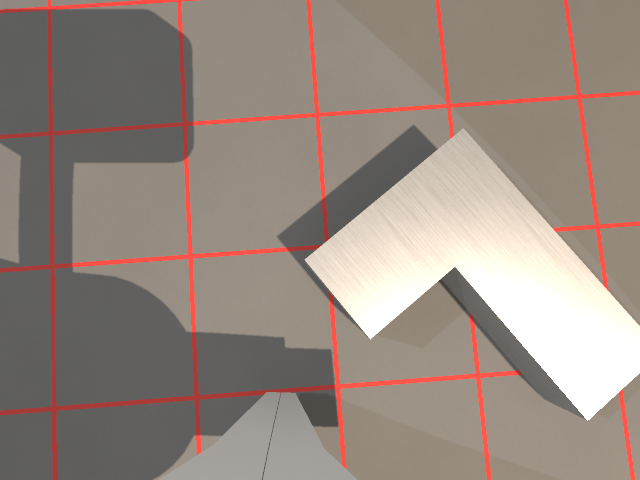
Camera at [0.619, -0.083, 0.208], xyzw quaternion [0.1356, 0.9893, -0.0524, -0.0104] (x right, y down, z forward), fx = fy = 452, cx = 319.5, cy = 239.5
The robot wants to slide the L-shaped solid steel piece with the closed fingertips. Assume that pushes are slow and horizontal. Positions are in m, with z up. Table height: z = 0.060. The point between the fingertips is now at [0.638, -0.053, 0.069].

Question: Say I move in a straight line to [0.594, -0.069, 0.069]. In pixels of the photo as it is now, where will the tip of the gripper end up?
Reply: [407, 309]

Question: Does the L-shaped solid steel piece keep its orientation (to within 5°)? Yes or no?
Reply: Yes

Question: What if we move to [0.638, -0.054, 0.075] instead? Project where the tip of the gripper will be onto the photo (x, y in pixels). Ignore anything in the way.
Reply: [278, 406]

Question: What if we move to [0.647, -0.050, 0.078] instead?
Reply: [250, 432]
